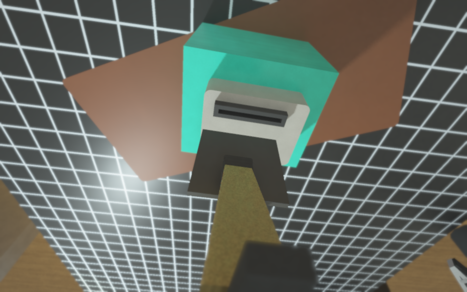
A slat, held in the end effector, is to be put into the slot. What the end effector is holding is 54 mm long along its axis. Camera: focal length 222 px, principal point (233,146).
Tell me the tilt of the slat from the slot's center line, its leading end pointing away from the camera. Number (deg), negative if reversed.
0
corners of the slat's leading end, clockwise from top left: (202,128), (276,139), (274,143), (202,132)
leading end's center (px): (239,136)
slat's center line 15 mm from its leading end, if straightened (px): (239,150)
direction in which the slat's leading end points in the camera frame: [0.03, -0.61, 0.79]

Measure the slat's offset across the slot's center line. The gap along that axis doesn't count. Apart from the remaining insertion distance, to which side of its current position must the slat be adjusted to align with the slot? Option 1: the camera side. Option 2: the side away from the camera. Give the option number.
2

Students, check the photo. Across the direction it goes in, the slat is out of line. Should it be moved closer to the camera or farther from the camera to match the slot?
Farther

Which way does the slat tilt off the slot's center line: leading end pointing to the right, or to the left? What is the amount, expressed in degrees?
0°
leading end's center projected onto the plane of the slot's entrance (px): (239,114)
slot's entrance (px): (250,116)
